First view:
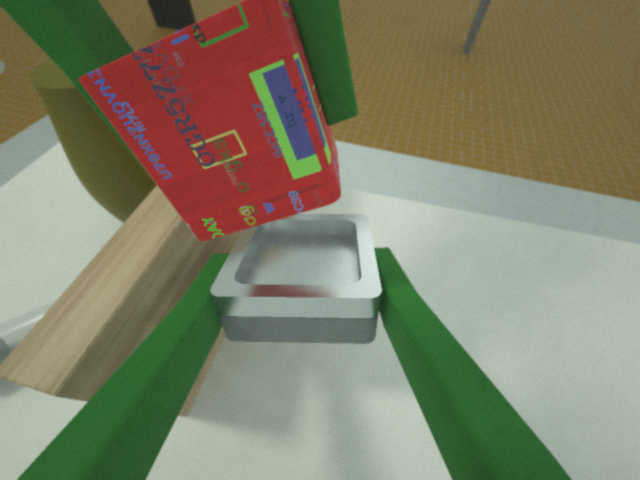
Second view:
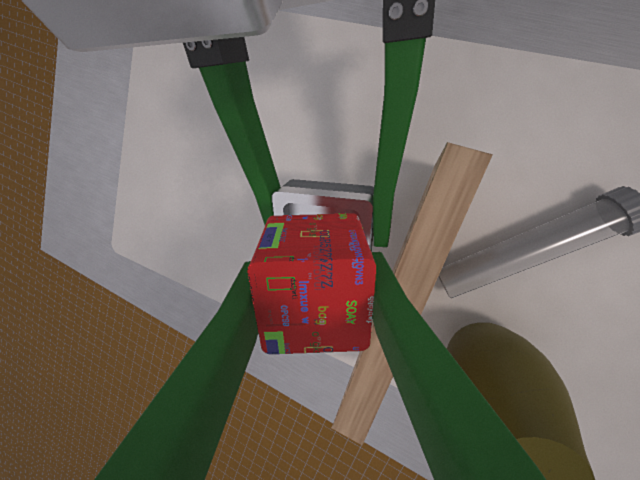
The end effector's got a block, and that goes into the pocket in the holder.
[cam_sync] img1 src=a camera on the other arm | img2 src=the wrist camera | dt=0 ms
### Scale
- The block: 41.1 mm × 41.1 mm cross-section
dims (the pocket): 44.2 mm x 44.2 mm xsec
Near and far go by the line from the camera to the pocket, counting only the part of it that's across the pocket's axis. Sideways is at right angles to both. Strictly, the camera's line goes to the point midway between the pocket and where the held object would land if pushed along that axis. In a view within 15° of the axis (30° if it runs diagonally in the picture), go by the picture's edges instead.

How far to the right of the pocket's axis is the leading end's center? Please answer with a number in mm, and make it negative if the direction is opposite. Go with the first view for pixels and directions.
-7

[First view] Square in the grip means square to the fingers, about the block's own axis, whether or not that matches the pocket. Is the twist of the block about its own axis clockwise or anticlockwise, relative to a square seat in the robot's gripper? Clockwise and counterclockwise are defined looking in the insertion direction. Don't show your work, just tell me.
Clockwise

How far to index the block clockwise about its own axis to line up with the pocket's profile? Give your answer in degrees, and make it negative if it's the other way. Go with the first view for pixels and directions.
1

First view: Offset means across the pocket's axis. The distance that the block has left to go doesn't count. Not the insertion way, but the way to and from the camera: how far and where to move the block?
9 mm farther from the camera

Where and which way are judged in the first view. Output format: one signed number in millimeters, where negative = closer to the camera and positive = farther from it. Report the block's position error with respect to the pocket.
-9

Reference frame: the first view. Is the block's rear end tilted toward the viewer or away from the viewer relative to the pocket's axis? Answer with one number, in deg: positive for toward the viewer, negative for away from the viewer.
0

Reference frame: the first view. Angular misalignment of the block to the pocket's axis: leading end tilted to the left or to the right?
Right

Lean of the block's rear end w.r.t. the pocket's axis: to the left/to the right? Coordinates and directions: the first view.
Left
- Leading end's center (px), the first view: (275, 188)
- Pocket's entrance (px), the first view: (302, 247)
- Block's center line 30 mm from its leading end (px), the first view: (226, 83)
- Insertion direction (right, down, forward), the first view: [0.02, 0.83, 0.56]
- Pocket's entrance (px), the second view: (320, 241)
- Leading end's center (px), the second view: (314, 254)
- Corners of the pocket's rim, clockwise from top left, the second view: (282, 202), (360, 210), (356, 277), (288, 266)
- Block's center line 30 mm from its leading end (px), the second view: (314, 294)
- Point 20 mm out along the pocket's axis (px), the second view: (310, 260)
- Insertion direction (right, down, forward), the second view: [0.26, -0.50, 0.82]
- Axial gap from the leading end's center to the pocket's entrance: 29 mm
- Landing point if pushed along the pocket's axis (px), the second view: (330, 227)
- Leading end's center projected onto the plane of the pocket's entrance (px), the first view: (285, 261)
